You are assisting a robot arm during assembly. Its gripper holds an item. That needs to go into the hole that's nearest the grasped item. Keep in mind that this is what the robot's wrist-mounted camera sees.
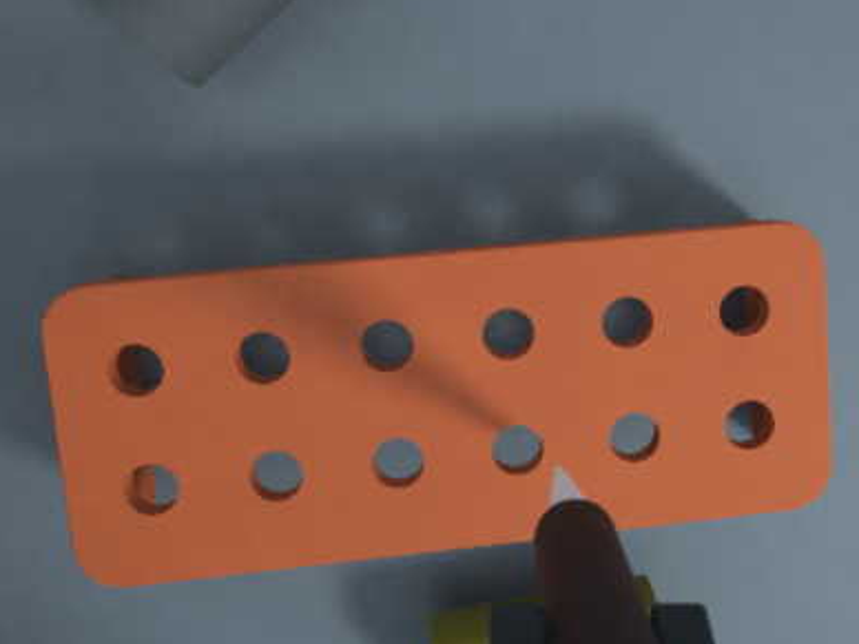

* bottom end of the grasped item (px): [558, 471]
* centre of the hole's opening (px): [517, 450]
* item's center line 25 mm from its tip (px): [571, 524]
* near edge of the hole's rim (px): [510, 426]
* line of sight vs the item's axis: 18.3 degrees
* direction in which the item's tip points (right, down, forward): [-0.02, -0.02, 1.00]
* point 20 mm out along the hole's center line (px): [529, 497]
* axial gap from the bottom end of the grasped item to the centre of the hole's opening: 6 mm
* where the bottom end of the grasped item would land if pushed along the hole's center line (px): [554, 458]
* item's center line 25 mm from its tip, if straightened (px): [582, 538]
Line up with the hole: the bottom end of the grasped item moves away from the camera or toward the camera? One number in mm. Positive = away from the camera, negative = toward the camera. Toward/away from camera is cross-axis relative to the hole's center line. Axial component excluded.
-4
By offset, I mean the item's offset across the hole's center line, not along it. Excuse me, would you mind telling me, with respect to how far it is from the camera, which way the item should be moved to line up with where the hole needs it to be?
Nearer the camera
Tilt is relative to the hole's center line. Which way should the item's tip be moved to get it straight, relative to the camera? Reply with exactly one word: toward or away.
toward
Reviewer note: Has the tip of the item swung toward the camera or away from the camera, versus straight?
The tip has swung 5.9° away from the camera.
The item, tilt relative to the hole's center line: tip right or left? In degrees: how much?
right, 2.0 degrees
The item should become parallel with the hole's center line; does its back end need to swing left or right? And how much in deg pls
right, 2.0 degrees
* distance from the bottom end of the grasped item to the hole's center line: 7 mm
